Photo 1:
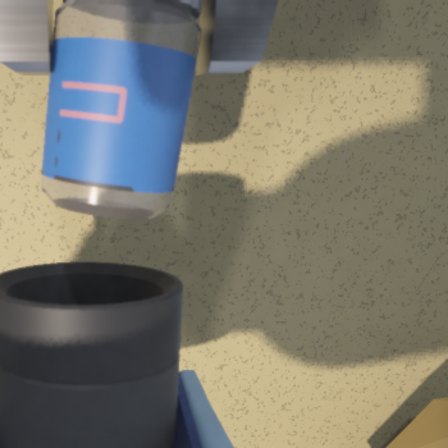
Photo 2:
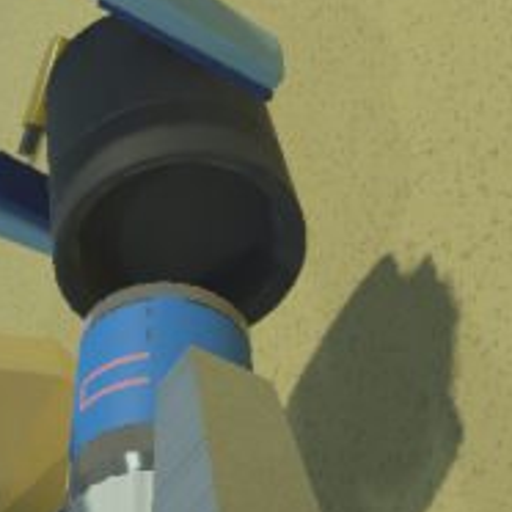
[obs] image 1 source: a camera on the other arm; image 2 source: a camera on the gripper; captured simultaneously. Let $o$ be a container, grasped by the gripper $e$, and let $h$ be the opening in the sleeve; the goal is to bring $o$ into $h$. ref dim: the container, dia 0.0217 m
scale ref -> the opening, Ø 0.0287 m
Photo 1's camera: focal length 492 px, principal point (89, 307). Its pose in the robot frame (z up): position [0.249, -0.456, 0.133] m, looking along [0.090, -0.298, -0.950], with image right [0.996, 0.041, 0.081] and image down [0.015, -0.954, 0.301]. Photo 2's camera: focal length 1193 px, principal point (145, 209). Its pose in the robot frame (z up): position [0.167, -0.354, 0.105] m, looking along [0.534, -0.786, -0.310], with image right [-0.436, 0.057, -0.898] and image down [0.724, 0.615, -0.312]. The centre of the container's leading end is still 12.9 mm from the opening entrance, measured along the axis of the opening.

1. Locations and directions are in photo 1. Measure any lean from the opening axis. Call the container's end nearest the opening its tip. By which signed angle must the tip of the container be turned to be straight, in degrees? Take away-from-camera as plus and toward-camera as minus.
-4°

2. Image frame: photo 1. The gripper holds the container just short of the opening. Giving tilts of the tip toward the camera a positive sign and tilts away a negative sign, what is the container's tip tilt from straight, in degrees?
-4°

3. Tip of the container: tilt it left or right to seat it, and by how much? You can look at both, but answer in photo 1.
Right by 7°

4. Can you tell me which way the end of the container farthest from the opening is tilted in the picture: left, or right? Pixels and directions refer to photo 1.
Right

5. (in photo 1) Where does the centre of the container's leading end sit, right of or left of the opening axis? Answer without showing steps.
right

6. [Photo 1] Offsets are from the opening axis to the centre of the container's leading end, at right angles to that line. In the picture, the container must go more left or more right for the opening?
More left
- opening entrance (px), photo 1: (84, 280)
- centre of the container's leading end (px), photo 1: (104, 207)
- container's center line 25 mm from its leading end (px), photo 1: (125, 41)
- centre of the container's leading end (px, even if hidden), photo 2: (165, 332)
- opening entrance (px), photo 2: (181, 257)
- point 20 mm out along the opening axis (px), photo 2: (200, 358)
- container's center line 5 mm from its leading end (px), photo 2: (165, 361)
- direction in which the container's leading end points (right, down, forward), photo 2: [0.03, -0.65, 0.76]
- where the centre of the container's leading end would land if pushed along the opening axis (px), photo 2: (155, 269)
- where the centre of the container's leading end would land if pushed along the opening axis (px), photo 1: (103, 282)
